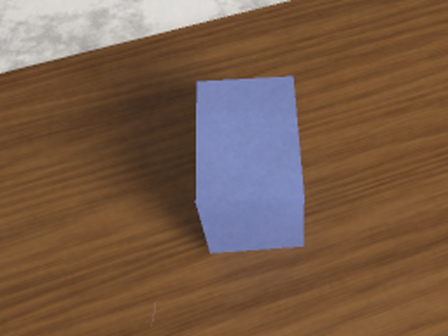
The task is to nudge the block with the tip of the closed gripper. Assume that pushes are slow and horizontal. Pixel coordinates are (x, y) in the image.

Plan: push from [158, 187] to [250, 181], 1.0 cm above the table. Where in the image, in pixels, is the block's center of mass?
[251, 165]

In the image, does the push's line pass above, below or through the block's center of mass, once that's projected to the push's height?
Through it

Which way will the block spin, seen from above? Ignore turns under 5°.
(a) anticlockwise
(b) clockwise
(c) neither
c
